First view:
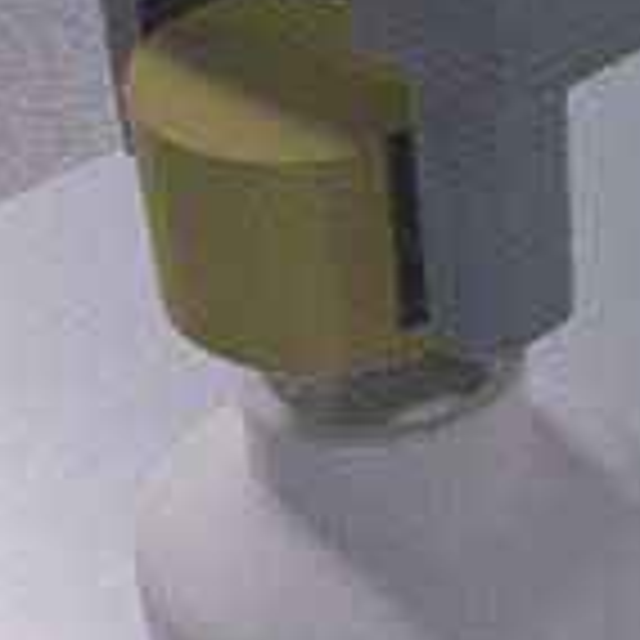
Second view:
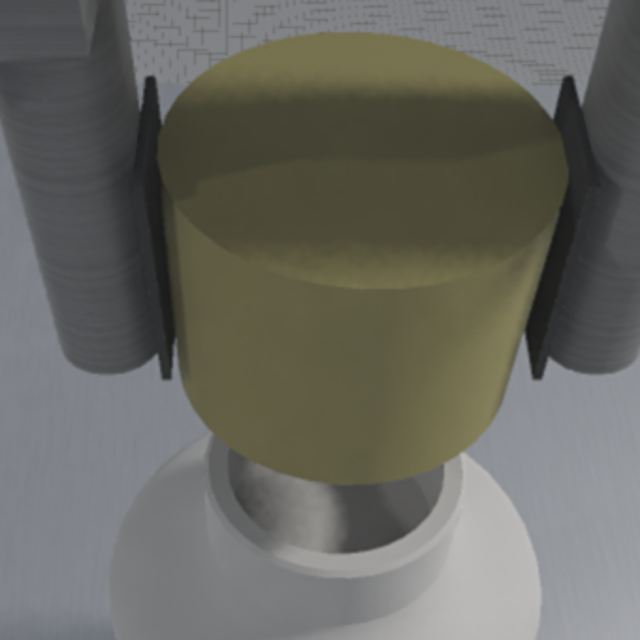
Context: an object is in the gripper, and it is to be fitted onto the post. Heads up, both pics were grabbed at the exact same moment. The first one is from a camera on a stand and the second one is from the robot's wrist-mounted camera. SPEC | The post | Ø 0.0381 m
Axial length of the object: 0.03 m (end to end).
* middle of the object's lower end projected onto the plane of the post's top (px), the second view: (335, 435)
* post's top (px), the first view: (380, 354)
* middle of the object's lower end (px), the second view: (343, 356)
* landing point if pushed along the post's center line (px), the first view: (348, 372)
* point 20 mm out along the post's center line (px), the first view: (366, 225)
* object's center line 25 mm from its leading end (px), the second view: (359, 186)
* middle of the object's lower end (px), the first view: (336, 273)
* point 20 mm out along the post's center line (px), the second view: (346, 360)
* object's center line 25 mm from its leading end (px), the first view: (314, 99)
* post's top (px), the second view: (335, 464)
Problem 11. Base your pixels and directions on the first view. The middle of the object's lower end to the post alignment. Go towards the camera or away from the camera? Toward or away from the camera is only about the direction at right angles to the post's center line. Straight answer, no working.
away
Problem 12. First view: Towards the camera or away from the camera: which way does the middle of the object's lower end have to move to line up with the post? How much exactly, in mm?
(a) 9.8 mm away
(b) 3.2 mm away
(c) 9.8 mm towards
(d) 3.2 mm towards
b
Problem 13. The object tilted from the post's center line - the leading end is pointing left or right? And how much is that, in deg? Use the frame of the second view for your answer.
0°
